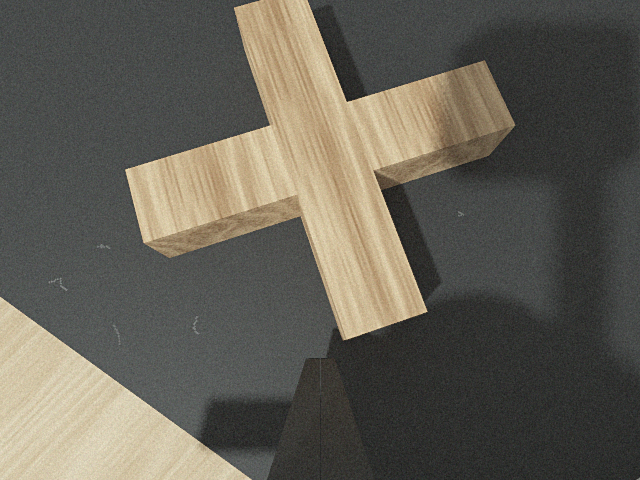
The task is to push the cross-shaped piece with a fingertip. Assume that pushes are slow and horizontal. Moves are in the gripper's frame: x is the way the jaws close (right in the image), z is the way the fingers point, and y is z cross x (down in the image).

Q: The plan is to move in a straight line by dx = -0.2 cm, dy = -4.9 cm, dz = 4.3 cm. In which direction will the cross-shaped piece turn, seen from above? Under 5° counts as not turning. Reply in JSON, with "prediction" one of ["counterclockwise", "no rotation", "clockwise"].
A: {"prediction": "no rotation"}
